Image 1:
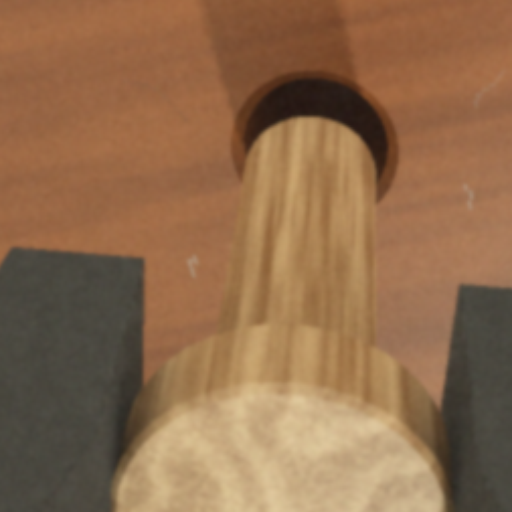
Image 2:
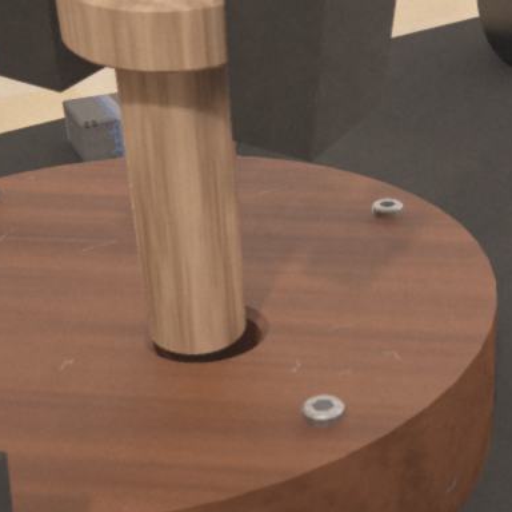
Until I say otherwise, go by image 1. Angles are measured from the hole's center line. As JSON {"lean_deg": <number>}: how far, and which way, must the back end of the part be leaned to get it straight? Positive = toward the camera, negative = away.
{"lean_deg": 4}
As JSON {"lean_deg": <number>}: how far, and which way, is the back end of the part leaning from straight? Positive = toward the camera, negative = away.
{"lean_deg": -4}
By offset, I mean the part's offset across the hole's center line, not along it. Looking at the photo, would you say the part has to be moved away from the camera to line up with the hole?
No
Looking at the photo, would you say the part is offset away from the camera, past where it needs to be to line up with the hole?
Yes
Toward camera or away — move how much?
2 mm toward the camera.
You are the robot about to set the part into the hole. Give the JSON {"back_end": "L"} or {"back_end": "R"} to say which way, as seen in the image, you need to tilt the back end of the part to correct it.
{"back_end": "L"}
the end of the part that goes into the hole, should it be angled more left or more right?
right
